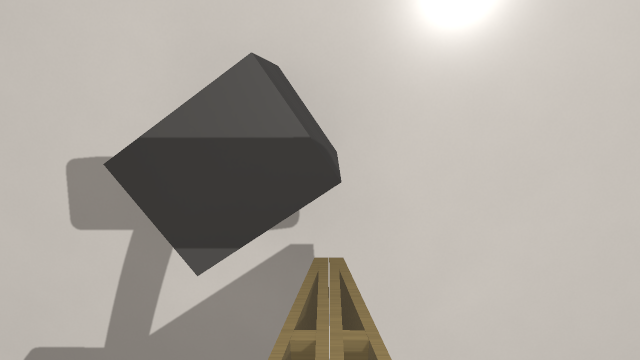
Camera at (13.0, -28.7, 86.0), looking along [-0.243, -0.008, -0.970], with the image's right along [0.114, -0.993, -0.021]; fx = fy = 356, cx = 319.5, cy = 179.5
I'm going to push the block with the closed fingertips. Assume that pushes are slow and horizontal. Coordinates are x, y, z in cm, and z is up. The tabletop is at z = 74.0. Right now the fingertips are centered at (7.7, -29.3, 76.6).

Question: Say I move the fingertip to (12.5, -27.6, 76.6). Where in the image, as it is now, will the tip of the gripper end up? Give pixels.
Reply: (283, 105)

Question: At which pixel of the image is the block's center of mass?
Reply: (243, 156)

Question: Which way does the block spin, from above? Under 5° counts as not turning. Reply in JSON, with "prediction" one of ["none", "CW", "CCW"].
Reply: {"prediction": "CCW"}
